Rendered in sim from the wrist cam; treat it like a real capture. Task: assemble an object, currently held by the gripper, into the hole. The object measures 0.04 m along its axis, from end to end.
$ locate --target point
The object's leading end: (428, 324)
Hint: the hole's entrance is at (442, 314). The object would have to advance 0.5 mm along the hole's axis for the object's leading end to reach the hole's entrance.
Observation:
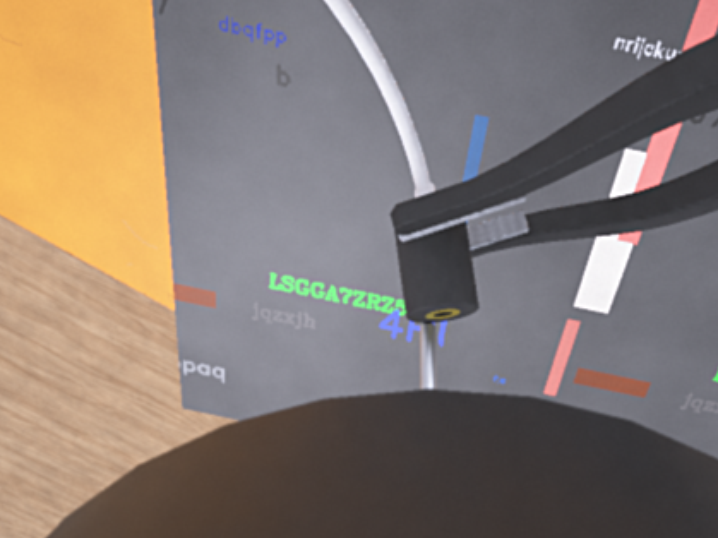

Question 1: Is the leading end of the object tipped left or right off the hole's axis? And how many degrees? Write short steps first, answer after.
Leading end at (428, 324)
10 mm back along its center line: (428, 362)
If it were straight, that would be at (433, 365)
The difference has a component of 4.8 px left
At about 4.2 px/mm, that's 4.8 / 4.2 = 1.1 mm
Its rear end leans asin(1.1 / 10) = 6° that way, so its leading end points right
Answer: right, 6 degrees
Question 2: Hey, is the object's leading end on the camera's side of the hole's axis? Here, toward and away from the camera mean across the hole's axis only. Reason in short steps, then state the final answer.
Leading end at (428, 324), hole at (442, 314)
Gap along the axis ≈ 0.5 mm
Pushed straight in, it lands at (427, 322)
Its miss has a component of 6.5 px away from the camera
Scale that way ≈ 0.95 px/mm
Offset = 6.5 / 0.95 = 6.8 mm
Answer: no
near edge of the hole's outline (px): (442, 311)
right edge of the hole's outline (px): (452, 312)
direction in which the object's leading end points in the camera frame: [-0.01, -0.93, 0.37]
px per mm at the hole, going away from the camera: 1.0
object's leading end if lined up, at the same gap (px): (443, 316)
